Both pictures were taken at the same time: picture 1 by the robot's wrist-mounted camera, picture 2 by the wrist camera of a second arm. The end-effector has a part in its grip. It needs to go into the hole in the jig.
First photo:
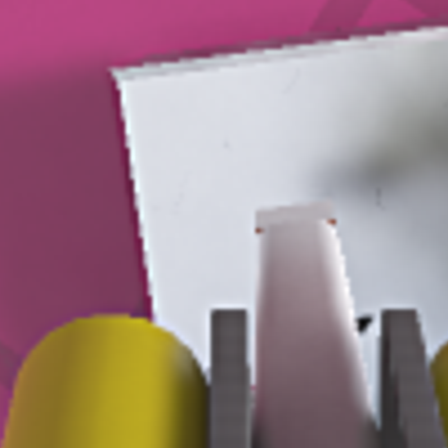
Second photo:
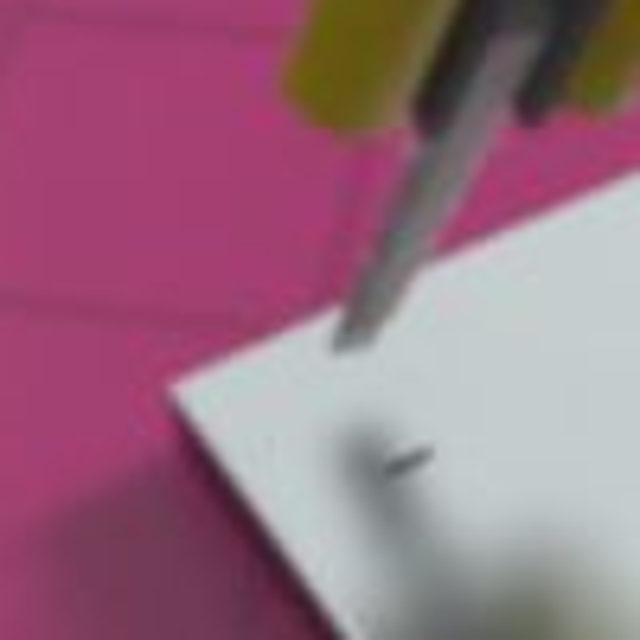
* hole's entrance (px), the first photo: (337, 327)
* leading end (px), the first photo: (294, 211)
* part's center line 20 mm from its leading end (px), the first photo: (303, 314)
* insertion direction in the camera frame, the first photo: [0.26, -0.04, 0.97]
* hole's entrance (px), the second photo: (409, 462)
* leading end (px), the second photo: (353, 346)
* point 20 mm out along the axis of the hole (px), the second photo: (409, 333)
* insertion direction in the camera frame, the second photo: [-0.01, 0.51, 0.86]
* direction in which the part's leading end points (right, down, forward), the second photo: [-0.30, 0.45, 0.84]
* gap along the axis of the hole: 0.73 cm
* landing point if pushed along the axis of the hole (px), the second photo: (354, 392)
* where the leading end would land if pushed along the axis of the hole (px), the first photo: (316, 194)
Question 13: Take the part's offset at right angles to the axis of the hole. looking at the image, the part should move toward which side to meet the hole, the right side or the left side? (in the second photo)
the right side
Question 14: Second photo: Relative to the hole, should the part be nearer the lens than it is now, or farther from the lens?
Nearer
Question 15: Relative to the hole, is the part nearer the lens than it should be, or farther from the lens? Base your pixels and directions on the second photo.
Farther
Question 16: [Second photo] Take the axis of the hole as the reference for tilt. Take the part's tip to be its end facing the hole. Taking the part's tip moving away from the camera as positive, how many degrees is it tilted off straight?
3°
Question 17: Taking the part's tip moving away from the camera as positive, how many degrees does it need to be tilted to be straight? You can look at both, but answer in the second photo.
-3°
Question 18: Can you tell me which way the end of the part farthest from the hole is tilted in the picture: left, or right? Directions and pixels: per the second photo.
Right
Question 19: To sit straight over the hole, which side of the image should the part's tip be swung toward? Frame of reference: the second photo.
Right
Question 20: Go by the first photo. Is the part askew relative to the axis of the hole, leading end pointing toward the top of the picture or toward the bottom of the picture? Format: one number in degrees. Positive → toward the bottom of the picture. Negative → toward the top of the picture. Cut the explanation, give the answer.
-9
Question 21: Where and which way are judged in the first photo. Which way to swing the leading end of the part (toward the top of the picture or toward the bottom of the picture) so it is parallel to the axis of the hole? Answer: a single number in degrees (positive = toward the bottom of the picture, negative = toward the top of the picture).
+9
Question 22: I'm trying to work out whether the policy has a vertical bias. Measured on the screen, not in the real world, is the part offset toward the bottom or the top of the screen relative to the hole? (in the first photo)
Top
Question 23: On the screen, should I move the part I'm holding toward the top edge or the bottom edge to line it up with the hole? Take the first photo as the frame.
bottom
